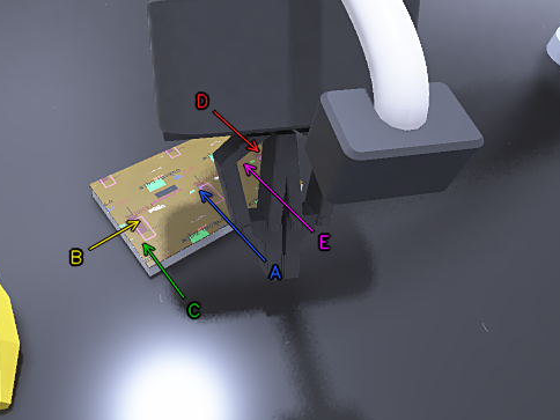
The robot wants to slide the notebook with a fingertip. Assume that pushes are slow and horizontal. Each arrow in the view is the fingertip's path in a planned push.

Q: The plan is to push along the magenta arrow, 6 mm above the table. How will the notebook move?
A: It slides, and turns counterclockwise by about 30° (seen from above).
